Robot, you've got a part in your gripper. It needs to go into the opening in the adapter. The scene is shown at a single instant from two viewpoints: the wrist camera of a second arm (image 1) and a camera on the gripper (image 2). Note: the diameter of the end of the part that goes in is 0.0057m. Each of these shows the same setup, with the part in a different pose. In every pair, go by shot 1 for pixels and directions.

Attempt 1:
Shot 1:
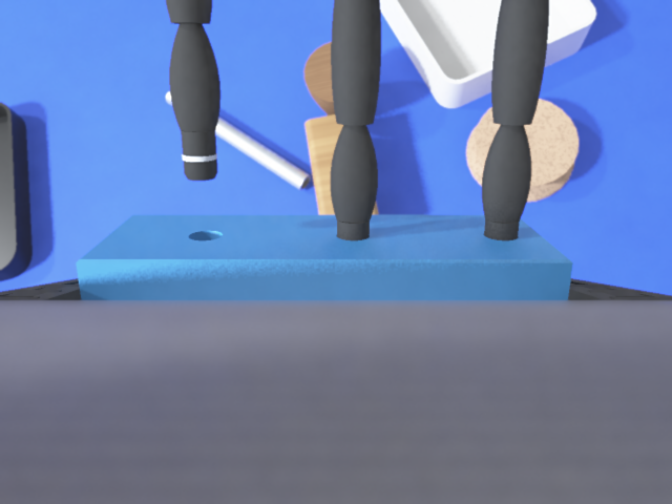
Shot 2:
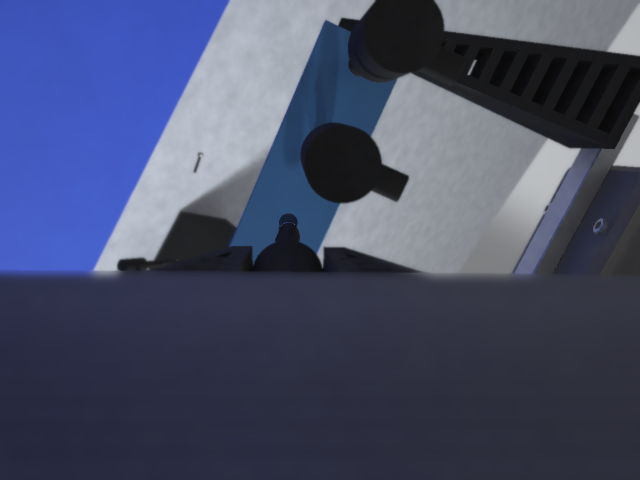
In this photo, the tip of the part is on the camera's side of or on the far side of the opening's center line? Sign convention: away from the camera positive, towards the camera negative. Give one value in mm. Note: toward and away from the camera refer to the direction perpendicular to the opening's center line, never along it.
0.0
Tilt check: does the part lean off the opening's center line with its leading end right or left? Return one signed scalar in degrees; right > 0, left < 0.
0.0
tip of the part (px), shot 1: [201, 178]
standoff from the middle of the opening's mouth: 10.3 mm

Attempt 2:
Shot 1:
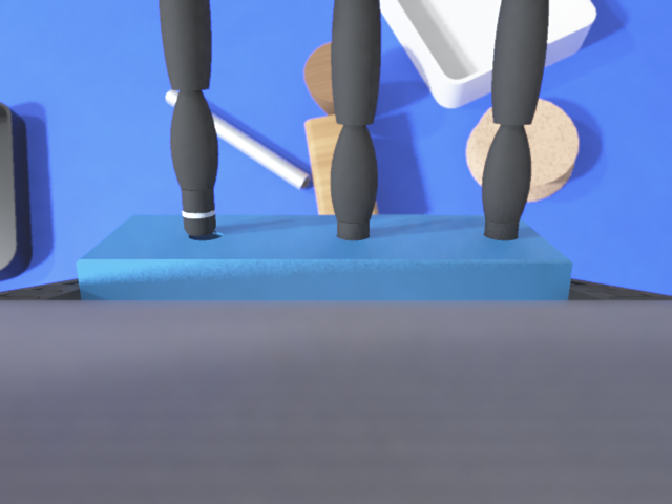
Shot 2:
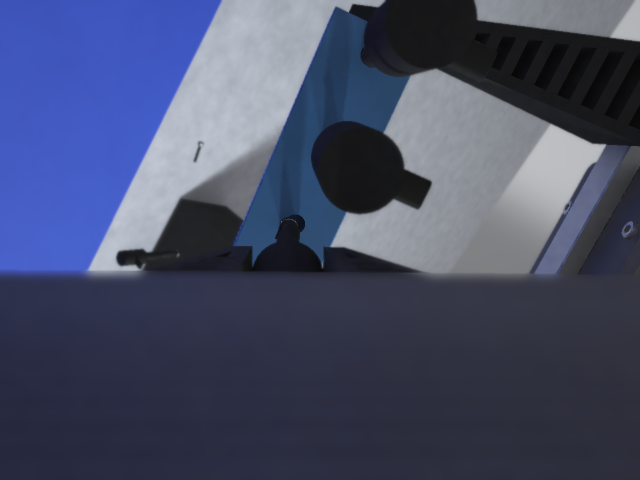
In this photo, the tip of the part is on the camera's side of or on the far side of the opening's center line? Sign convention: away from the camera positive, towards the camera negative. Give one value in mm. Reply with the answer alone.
1.8
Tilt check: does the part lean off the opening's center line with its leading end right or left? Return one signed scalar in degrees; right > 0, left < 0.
-0.1
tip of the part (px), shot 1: [200, 232]
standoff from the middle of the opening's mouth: 0.2 mm

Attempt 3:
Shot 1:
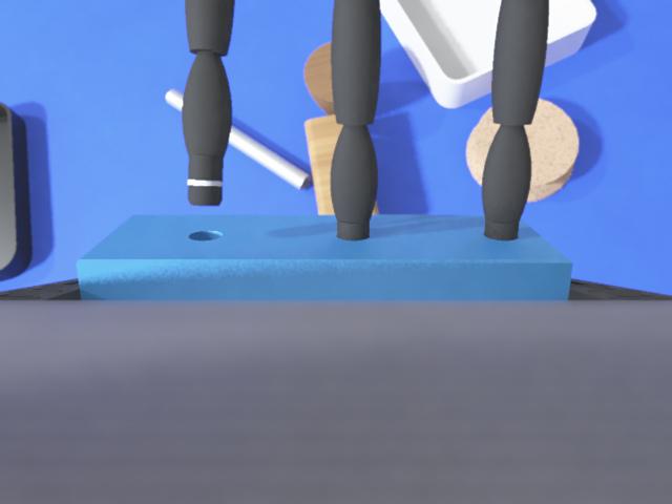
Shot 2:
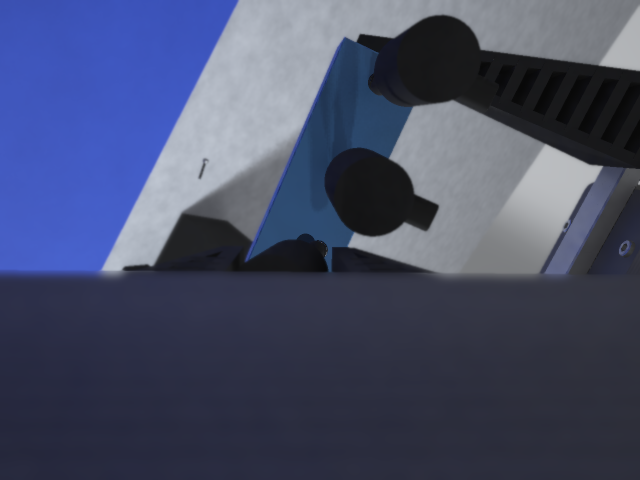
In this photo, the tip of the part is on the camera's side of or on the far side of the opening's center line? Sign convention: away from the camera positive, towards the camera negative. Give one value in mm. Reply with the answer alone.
-3.7
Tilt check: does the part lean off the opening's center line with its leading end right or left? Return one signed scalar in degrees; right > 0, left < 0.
-5.3
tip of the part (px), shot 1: [204, 205]
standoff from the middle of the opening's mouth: 6.4 mm
